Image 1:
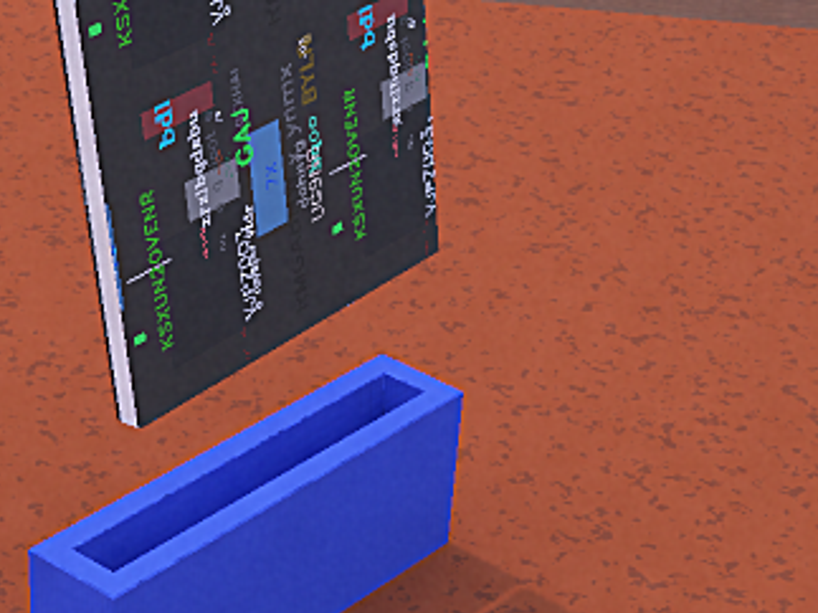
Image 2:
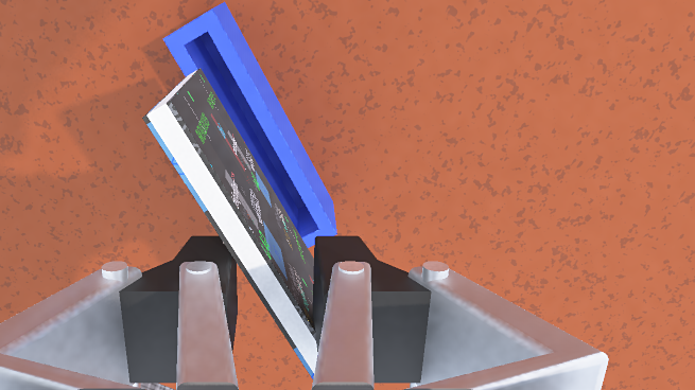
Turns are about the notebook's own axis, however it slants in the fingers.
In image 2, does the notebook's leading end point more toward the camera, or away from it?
Away

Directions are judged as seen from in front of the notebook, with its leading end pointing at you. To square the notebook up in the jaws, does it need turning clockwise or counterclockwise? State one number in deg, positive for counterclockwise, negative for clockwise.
30
